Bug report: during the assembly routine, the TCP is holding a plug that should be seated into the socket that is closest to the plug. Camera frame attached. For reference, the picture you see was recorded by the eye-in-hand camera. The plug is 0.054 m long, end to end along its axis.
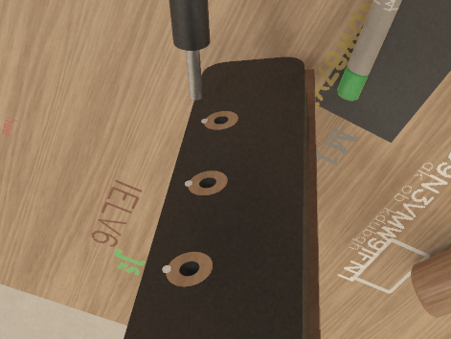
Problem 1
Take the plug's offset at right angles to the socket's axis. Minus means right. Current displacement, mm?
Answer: 6 mm

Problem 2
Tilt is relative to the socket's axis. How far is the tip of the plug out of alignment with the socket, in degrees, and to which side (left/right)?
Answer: 7.7 degrees, left

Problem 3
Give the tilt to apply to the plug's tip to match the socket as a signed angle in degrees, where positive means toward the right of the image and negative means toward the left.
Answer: +7.7°

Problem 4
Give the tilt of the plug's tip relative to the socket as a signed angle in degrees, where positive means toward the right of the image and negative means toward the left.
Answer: -7.7°

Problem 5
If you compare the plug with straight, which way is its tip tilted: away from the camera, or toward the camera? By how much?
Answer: Away from the camera, 5.4 degrees

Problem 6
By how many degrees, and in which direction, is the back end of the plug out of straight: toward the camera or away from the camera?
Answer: 5.4°, toward the camera

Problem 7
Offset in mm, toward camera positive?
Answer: -4 mm

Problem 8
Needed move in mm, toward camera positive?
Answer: 4 mm

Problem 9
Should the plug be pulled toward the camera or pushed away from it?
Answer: pulled
